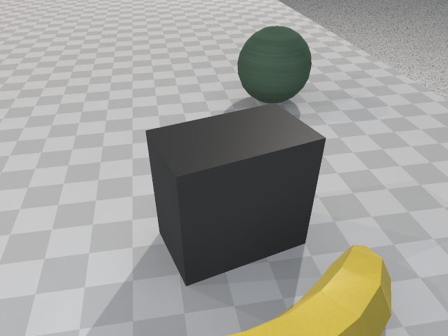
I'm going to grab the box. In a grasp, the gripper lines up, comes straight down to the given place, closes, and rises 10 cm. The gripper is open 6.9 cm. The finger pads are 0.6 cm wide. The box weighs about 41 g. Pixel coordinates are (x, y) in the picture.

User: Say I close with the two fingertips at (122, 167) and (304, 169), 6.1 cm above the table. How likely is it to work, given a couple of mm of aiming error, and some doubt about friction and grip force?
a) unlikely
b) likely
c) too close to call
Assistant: a
